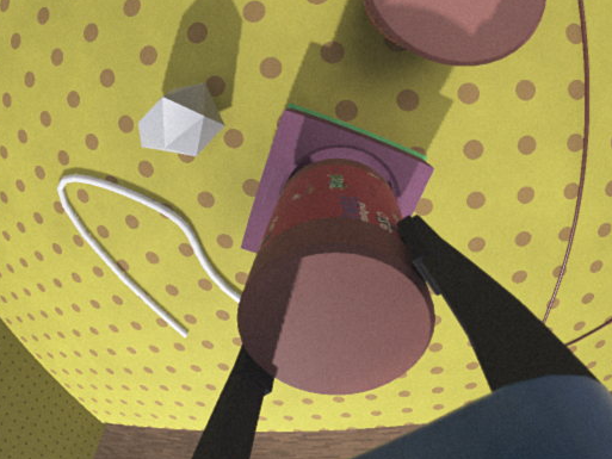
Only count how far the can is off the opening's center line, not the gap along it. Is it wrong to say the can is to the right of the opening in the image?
Yes
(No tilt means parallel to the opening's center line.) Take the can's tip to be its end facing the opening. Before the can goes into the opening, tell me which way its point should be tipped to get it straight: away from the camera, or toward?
Away
